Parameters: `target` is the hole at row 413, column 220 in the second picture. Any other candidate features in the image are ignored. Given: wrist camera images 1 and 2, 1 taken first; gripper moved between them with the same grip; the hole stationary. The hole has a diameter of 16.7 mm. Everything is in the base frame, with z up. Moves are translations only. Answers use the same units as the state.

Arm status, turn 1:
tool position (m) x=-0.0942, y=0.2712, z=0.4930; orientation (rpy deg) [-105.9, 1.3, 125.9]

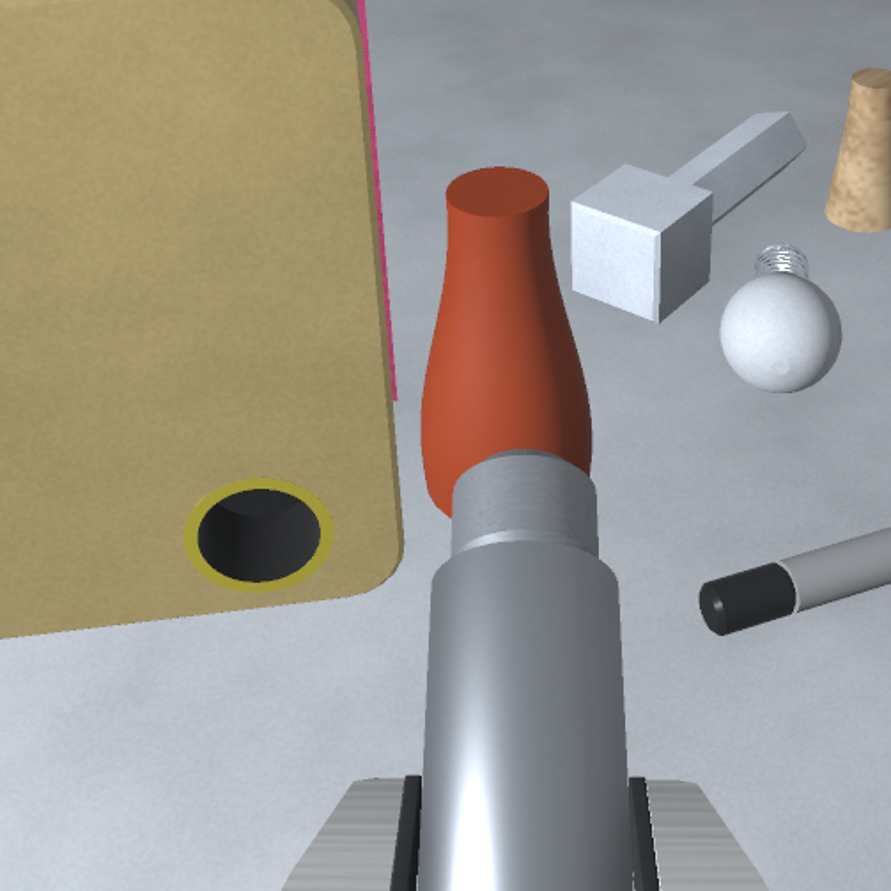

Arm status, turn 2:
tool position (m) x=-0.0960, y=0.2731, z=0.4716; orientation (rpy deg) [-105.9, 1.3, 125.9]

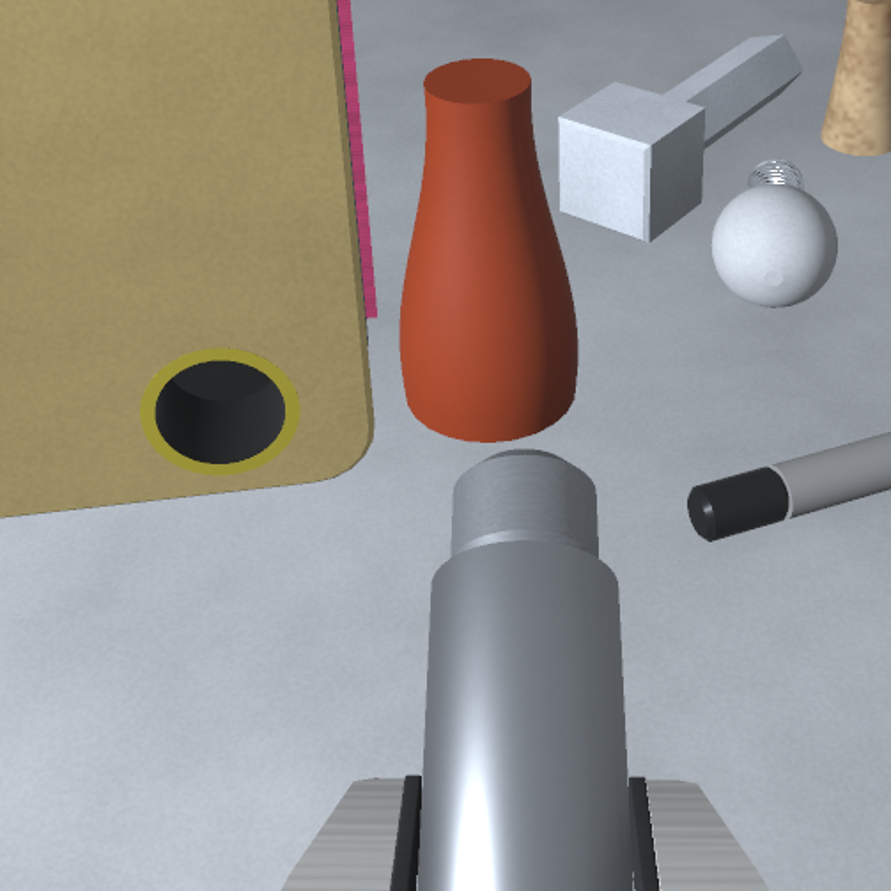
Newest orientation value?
[-105.9, 1.3, 125.9]
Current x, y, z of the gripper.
x=-0.0960, y=0.2731, z=0.4716
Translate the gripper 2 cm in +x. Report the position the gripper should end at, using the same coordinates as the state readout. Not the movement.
x=-0.0760, y=0.2731, z=0.4716
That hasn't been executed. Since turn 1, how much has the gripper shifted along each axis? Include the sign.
x=-0.0018, y=0.0019, z=-0.0214
